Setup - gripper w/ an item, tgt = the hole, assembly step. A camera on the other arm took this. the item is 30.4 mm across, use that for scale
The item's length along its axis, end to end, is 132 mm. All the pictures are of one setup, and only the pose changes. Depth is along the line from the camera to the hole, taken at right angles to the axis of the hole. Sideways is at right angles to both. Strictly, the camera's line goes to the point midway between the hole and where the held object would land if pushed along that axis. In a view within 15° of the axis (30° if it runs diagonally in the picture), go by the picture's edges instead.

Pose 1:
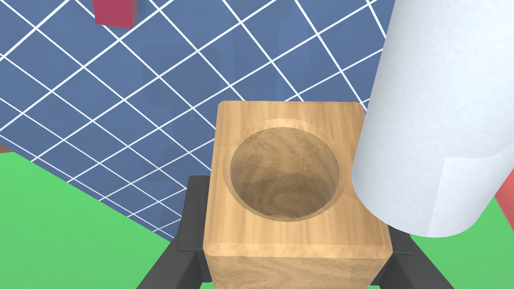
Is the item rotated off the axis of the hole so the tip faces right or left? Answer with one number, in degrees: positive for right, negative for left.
3
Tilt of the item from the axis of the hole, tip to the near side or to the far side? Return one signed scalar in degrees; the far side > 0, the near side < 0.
-8
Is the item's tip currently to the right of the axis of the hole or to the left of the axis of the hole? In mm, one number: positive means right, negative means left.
33.4
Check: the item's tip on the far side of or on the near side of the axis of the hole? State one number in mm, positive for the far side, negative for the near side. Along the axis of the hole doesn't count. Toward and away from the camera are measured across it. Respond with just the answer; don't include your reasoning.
-2.5
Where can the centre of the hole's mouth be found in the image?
(284, 165)
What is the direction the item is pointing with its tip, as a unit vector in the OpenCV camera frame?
[0.00, 0.71, 0.70]

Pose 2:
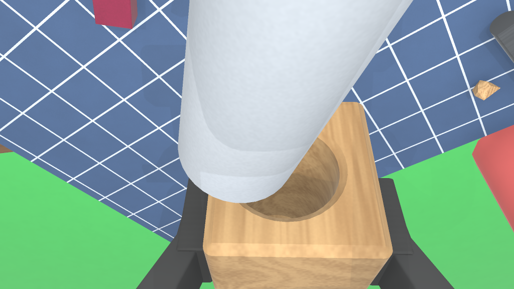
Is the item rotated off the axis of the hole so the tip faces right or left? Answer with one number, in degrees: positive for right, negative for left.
-13
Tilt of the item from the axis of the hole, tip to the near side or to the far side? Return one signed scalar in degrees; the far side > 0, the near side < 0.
8
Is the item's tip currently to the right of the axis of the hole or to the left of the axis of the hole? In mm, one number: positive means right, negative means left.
-13.0
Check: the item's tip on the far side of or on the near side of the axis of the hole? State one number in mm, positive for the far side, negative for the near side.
-4.7
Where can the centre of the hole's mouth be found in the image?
(284, 165)
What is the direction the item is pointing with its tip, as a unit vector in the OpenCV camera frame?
[-0.21, 0.48, 0.85]

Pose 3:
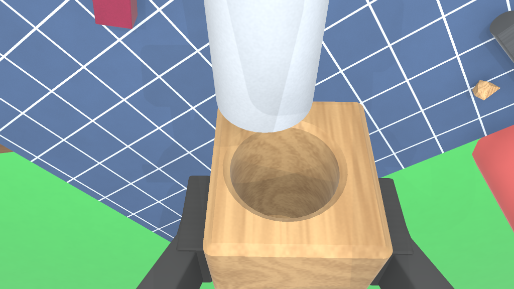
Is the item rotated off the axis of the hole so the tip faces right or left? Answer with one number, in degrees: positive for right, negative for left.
0
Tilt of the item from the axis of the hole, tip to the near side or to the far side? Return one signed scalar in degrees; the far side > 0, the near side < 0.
0
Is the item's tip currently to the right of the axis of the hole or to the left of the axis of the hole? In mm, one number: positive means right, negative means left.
-7.3
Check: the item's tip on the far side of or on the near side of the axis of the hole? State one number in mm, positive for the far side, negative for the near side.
21.2
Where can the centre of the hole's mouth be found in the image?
(284, 165)
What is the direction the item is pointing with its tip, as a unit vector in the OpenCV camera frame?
[0.00, 0.61, 0.79]

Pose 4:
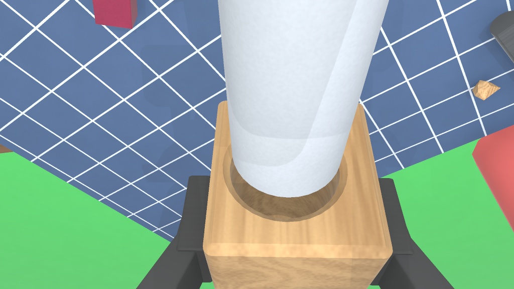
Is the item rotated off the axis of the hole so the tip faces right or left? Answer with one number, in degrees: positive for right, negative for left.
0
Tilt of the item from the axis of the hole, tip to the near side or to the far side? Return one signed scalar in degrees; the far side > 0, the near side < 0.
0
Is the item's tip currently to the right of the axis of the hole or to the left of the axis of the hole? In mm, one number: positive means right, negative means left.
0.0
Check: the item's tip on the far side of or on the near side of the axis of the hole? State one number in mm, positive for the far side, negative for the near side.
0.0
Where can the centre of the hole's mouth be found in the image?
(284, 165)
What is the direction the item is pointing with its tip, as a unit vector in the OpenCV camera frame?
[0.00, 0.61, 0.79]

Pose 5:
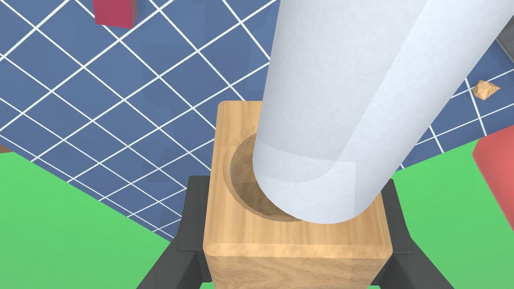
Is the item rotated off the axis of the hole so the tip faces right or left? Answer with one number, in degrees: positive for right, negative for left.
-7
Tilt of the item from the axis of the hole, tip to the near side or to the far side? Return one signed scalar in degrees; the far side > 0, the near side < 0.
0
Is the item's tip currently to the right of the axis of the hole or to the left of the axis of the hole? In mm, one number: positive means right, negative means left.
8.0
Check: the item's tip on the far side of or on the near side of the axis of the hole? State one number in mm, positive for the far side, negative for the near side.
-11.2
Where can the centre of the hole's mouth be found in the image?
(284, 165)
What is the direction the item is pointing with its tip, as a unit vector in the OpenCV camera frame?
[-0.11, 0.59, 0.80]

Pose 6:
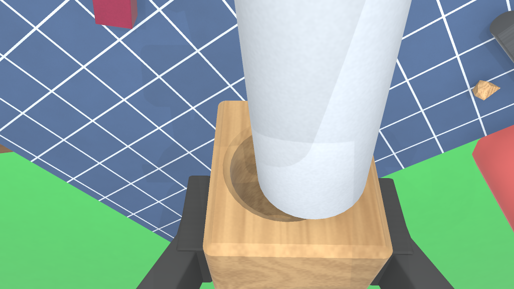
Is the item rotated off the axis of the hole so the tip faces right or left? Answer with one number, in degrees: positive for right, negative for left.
5
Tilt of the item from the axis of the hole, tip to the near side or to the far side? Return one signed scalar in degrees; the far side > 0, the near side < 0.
-2
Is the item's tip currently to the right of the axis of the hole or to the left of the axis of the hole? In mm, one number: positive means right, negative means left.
7.7
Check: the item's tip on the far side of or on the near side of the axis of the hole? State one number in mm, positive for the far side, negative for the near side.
-2.8
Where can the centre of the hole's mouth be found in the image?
(284, 165)
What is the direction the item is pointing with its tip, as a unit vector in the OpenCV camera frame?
[0.08, 0.64, 0.77]

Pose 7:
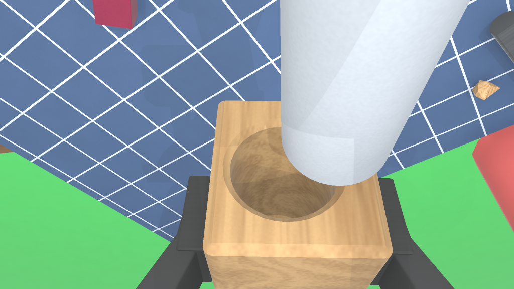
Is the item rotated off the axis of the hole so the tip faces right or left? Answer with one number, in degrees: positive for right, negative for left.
1
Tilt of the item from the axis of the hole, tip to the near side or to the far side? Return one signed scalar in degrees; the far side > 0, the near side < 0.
9
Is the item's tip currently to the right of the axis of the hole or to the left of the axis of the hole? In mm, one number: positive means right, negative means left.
12.8
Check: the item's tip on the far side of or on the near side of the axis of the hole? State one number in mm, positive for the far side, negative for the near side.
6.5
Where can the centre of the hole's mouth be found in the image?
(284, 165)
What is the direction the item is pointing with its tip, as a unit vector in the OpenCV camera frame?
[0.06, 0.49, 0.87]

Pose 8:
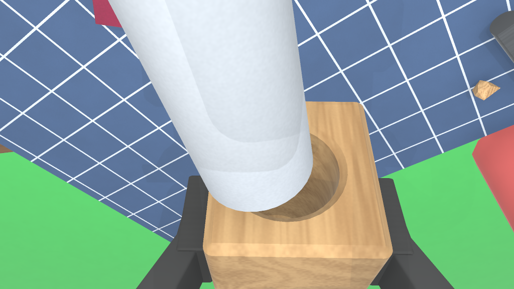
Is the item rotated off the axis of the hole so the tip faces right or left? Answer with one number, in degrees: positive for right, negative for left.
11
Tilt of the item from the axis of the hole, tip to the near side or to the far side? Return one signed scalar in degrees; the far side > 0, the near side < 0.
-2
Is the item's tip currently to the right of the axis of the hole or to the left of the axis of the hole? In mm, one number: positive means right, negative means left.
-7.9
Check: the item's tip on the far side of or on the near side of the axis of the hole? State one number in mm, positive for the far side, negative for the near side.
-4.7
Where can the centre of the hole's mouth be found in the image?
(284, 165)
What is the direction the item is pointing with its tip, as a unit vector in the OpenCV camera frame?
[0.19, 0.63, 0.75]
